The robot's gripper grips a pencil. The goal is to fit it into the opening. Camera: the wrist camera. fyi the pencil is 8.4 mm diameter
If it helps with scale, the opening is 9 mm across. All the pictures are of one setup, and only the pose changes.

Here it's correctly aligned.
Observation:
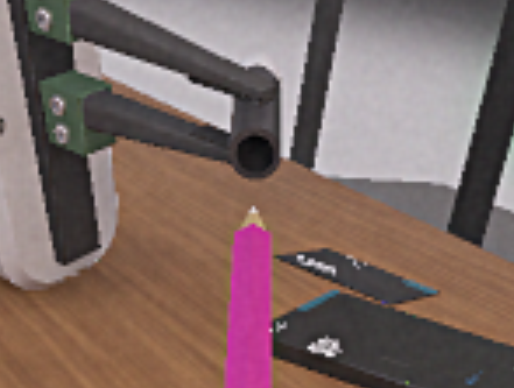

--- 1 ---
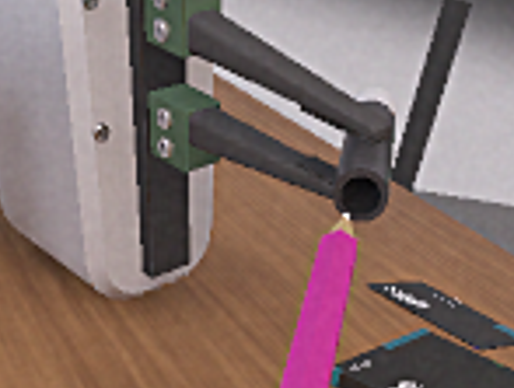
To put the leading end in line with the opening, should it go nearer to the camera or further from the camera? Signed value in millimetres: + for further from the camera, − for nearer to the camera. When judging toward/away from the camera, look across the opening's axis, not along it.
0.9

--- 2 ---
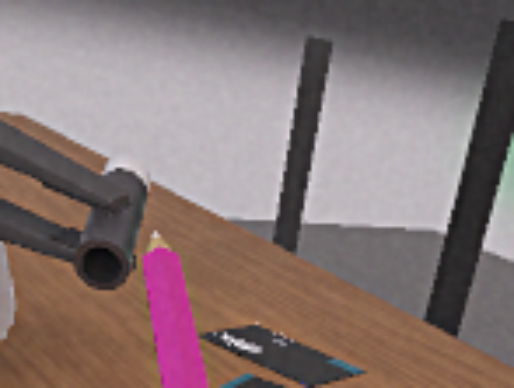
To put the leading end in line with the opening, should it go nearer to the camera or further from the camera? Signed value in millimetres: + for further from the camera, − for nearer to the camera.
13.3

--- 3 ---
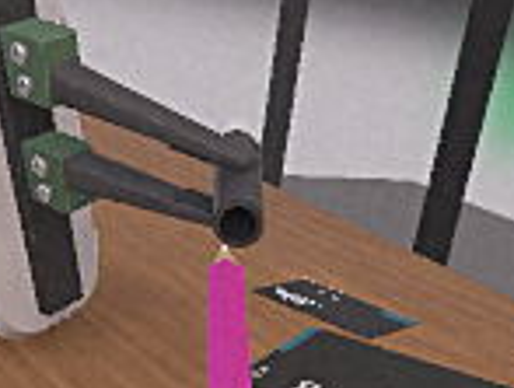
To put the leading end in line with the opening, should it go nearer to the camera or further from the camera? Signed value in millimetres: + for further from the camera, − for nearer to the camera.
5.2

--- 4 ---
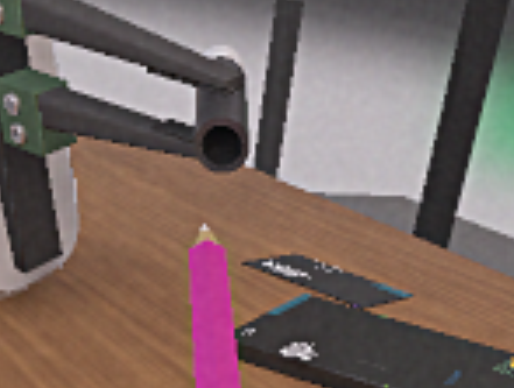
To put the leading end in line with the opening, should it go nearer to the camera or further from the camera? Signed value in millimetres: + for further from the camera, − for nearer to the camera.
-9.9

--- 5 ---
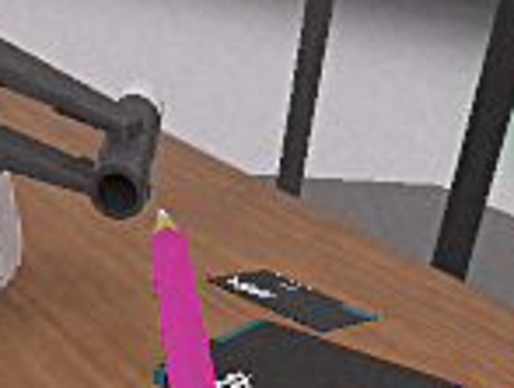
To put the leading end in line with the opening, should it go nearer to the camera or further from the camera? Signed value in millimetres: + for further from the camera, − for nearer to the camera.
3.5

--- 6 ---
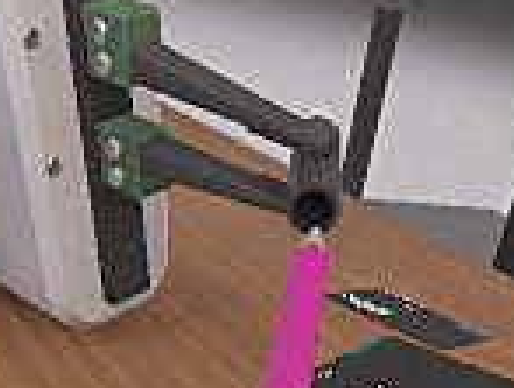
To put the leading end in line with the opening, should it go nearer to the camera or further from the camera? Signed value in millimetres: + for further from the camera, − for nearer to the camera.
2.0

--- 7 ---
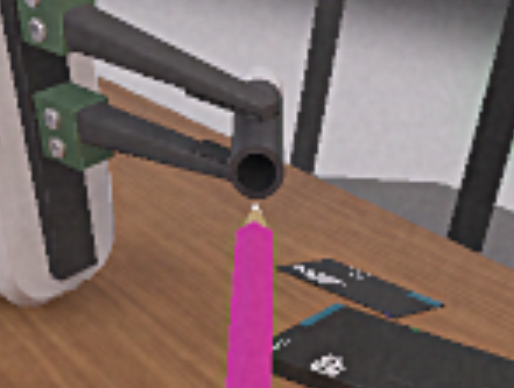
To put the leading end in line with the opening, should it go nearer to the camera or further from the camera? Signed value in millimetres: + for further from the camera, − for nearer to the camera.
-0.1
